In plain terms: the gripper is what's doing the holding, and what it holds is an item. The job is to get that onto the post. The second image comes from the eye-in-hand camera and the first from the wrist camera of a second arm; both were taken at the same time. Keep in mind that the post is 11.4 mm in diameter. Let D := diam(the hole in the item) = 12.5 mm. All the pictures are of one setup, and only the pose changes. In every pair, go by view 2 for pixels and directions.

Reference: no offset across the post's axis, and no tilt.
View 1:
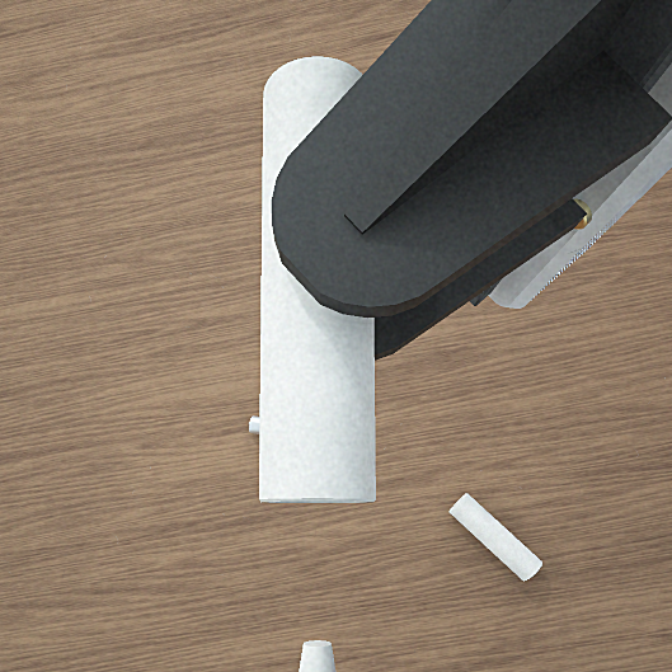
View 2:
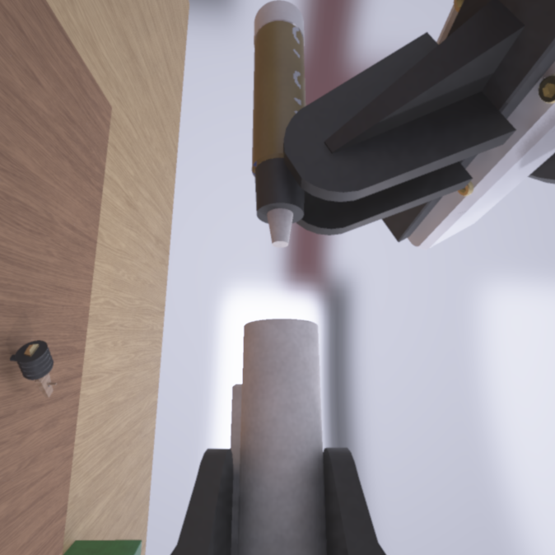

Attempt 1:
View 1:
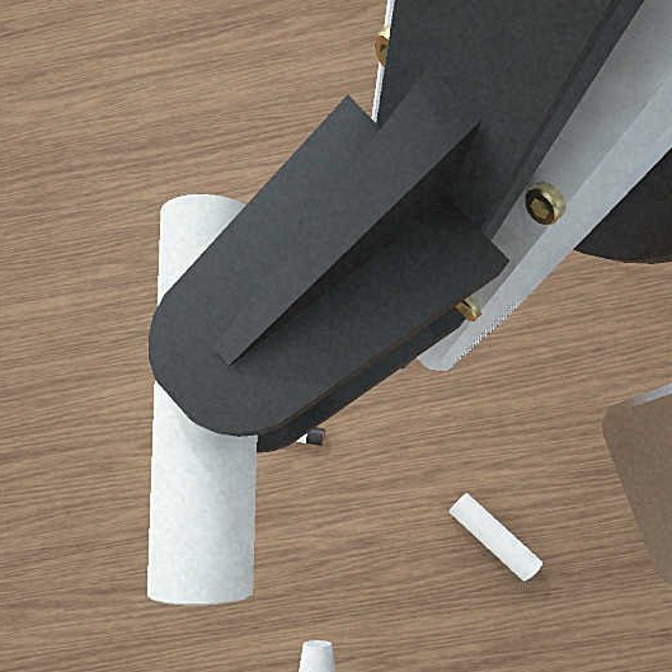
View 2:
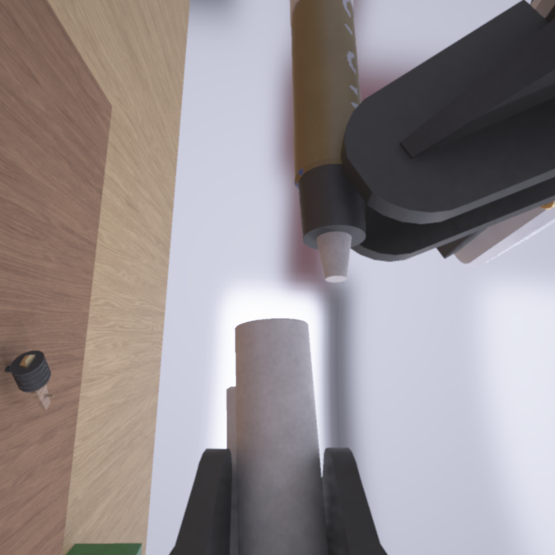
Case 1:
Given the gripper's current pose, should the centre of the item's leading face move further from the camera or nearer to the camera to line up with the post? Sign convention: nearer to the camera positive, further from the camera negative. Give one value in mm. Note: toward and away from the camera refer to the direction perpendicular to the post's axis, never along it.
15.8
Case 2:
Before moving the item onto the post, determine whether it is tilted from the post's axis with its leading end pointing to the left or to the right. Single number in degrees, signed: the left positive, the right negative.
3
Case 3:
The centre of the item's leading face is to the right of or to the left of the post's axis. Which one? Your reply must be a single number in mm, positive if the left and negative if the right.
11.5
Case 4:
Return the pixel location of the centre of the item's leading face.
[271, 325]
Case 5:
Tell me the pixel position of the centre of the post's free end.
[336, 279]
